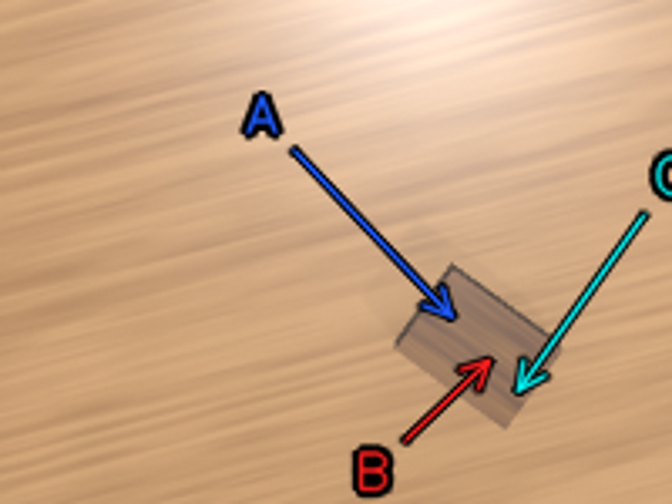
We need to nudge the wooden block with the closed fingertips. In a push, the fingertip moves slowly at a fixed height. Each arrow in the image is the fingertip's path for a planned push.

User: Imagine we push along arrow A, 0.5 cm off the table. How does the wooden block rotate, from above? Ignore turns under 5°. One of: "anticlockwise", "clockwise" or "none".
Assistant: none
